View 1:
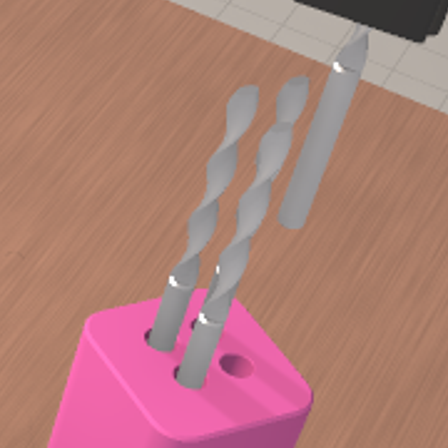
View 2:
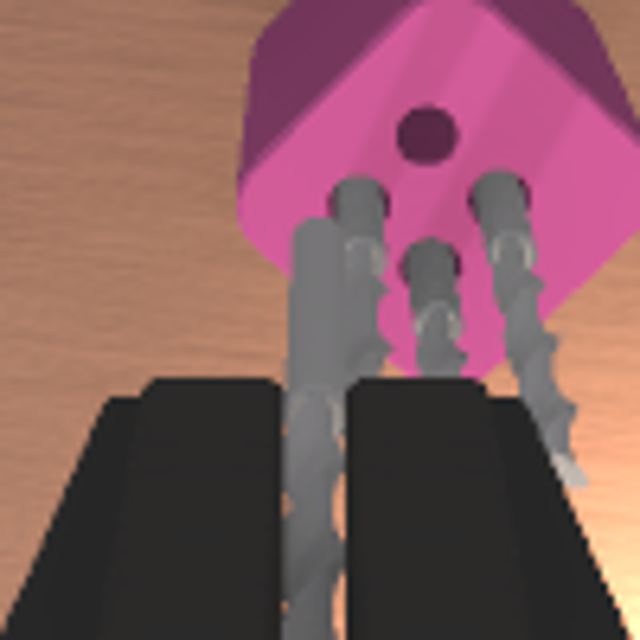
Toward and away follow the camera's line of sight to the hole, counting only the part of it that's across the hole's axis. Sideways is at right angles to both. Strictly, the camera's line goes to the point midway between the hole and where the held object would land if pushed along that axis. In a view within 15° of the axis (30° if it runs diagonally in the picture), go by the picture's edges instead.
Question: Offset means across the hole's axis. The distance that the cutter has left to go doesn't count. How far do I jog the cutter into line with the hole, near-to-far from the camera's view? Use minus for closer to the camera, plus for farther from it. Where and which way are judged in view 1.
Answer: -10 mm
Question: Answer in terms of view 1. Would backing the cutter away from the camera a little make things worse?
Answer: Yes
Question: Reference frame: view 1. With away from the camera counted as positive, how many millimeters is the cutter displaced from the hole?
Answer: 10 mm
